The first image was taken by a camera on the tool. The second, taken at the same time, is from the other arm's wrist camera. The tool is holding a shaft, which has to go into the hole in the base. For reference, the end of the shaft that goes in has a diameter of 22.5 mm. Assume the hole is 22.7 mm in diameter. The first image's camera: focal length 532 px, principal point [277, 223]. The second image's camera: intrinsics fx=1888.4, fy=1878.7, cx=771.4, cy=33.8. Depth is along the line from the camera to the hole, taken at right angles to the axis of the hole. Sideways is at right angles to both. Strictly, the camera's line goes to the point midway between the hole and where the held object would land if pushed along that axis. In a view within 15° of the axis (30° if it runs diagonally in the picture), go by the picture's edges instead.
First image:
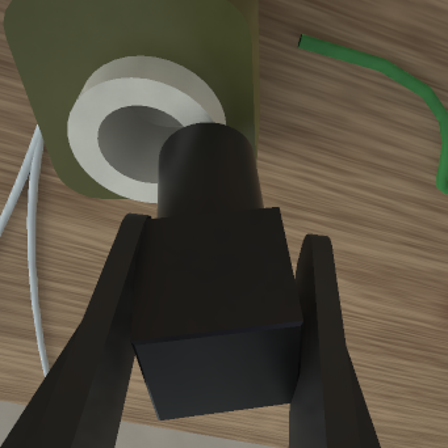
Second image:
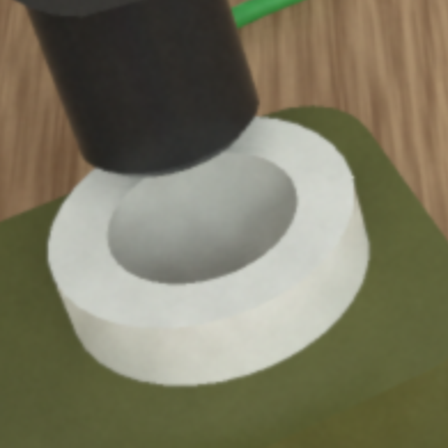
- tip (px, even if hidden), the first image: [207, 157]
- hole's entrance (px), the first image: [146, 146]
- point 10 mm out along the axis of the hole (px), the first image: [137, 173]
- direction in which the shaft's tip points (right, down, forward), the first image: [-0.14, -0.70, 0.70]
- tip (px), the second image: [174, 134]
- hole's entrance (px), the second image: [203, 215]
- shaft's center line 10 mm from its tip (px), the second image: [151, 68]
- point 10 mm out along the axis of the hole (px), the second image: [183, 155]
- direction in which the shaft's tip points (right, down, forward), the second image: [0.12, 0.85, 0.51]
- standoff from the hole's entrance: 1.6 mm
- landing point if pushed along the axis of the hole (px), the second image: [177, 144]
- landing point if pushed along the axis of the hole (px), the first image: [207, 153]
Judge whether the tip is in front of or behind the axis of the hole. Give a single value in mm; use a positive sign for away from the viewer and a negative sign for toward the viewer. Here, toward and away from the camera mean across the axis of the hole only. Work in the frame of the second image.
14.6
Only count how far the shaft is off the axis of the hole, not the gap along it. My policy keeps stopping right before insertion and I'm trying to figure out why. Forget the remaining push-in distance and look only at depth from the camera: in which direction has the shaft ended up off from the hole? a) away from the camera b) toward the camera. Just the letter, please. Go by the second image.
a
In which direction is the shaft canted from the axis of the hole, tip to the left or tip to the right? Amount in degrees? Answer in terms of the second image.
right, 1°
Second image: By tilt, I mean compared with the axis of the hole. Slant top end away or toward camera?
toward
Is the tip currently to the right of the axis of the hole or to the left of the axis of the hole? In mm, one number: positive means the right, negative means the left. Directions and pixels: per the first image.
14.3
